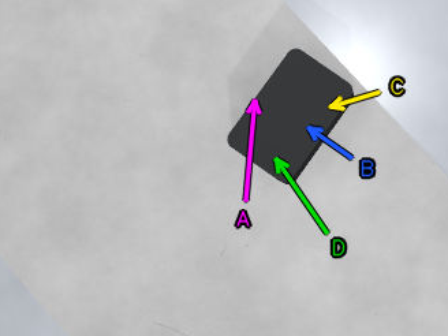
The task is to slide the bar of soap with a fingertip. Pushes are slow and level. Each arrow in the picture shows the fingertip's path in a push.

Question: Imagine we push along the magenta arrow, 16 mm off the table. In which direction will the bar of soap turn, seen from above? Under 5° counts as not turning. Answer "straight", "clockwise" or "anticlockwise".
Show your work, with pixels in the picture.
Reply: The push goes from (245, 200) to (254, 101).
In the picture, it goes mostly up.
The center of mass is at (292, 117).
The push's line passes left of the center of mass.
Pushing up, left of the center of mass, turns it clockwise.
Answer: clockwise
